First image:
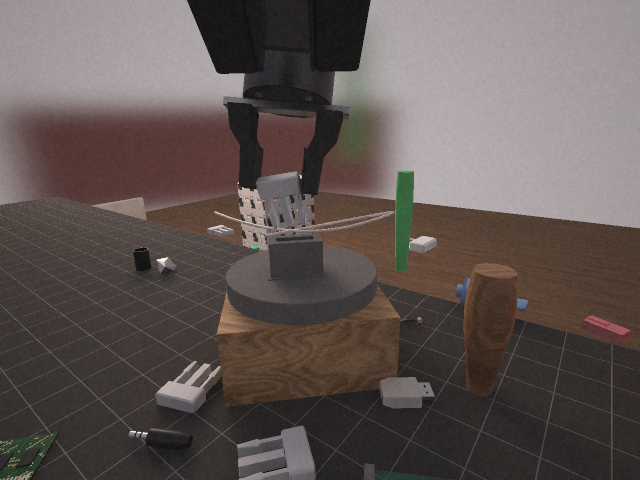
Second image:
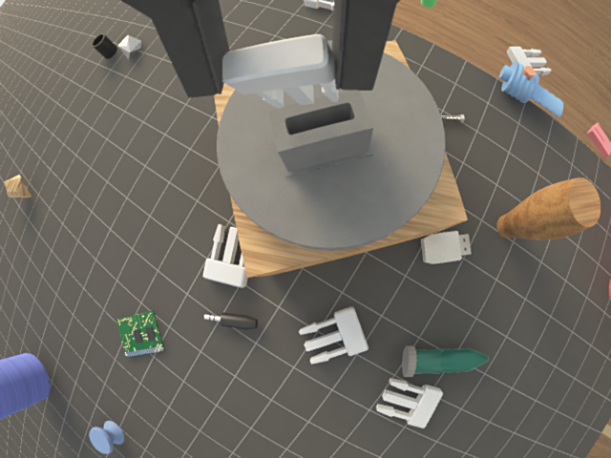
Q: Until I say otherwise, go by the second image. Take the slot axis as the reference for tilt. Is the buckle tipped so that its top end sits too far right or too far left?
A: left
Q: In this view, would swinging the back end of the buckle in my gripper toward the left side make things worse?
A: Yes
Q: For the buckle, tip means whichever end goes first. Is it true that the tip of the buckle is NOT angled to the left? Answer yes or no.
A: yes
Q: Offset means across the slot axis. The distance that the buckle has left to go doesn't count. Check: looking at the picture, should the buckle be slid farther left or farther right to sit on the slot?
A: Farther right
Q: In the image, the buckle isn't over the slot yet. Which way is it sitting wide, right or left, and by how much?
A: Left, 3.3 mm
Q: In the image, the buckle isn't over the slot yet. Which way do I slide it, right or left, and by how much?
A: Right, 3.3 mm
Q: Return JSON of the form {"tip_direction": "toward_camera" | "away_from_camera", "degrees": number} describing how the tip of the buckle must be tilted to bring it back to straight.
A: {"tip_direction": "toward_camera", "degrees": 13}
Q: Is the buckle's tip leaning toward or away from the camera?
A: It's leaning away from the camera.
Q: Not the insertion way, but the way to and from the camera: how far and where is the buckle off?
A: 5.9 mm too far from the camera
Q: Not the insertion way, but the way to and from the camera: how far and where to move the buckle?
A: 5.9 mm closer to the camera
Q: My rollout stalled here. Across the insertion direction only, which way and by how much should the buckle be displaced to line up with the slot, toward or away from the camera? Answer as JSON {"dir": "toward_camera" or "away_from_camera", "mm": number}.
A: {"dir": "toward_camera", "mm": 5.9}
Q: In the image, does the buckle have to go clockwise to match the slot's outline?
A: No.
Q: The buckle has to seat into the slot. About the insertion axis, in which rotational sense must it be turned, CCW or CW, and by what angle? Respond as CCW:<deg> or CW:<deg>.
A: CCW:14
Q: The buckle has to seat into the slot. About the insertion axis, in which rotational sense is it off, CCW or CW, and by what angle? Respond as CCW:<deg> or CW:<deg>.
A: CW:14
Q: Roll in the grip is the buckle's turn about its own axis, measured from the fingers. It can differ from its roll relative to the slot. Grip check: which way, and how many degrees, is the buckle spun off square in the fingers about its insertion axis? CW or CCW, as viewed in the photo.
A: CCW 2°
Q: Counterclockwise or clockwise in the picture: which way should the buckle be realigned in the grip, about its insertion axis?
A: clockwise
